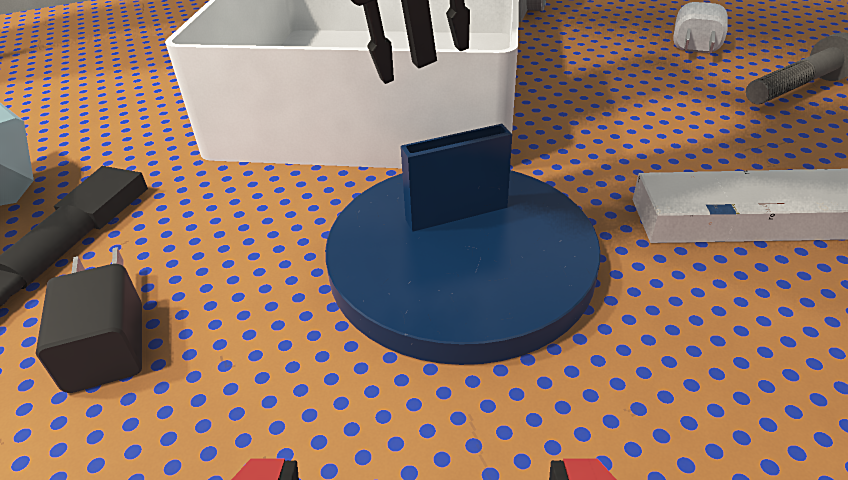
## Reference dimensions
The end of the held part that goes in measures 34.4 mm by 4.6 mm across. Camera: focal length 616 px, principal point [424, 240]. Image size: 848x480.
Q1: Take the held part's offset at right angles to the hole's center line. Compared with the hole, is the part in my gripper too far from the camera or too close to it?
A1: It's too far from the camera.
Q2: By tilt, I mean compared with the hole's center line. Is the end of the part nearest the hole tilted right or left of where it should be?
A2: right
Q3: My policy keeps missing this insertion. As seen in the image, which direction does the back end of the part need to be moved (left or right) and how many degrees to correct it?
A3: Right, 6 degrees
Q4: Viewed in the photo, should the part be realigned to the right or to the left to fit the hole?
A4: Right
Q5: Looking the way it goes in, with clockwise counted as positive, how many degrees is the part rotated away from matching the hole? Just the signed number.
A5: -7
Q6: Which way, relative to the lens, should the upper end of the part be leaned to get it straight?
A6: Away from the lens
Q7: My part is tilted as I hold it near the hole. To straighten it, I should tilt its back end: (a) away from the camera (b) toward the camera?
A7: a
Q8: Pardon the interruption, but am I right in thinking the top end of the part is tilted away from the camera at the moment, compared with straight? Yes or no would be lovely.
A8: No
